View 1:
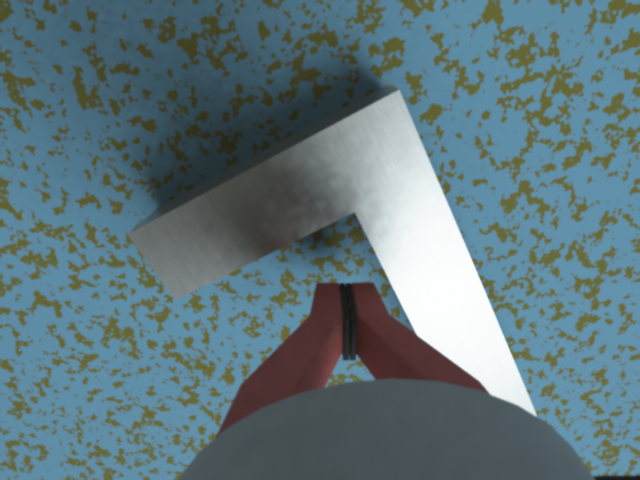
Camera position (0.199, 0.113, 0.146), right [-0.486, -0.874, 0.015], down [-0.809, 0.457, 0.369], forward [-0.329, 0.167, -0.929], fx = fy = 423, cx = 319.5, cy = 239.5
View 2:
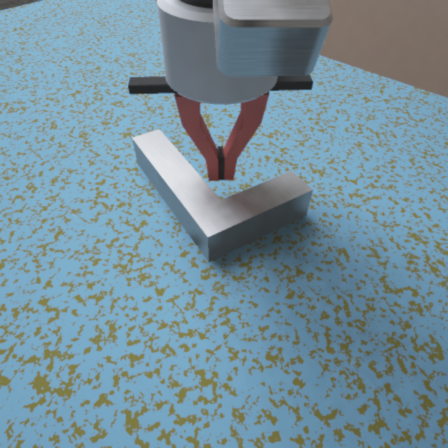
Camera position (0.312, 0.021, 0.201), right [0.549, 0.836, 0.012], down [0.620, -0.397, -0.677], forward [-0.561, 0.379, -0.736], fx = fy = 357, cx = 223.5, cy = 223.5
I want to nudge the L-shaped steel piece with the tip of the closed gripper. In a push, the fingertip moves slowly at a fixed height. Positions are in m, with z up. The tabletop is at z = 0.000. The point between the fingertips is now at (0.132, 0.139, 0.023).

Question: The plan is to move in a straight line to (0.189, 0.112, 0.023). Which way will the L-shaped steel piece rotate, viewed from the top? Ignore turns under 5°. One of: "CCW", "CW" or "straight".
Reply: CW

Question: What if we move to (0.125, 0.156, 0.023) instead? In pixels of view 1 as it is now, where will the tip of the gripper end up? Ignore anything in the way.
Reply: (309, 338)

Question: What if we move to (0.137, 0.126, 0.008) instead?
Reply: (365, 254)

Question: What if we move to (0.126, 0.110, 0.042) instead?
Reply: (449, 306)

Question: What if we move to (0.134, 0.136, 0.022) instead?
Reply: (350, 291)

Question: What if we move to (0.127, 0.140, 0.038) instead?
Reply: (351, 338)
